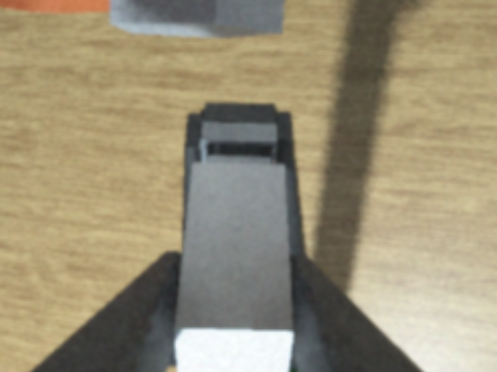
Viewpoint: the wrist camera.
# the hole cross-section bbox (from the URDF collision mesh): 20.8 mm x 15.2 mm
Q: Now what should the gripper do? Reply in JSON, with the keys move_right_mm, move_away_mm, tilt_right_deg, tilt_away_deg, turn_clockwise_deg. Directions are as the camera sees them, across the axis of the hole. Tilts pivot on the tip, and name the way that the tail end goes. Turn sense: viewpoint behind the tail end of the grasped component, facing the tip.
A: {"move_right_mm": 0.0, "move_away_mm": 0.0, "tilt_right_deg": 0, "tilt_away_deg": 0, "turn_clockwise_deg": 0}
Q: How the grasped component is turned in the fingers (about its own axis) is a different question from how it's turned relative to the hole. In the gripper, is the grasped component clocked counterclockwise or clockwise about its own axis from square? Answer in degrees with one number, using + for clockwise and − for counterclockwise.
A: 0
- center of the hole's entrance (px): (238, 164)
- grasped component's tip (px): (238, 173)
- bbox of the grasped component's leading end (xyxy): [208, 155, 268, 191]
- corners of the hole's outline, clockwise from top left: (207, 145), (270, 146), (267, 182), (208, 181)
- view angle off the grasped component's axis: 39°
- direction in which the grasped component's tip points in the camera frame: [0.02, -0.73, 0.69]
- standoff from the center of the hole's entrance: 5 mm
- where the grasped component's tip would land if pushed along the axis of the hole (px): (238, 164)
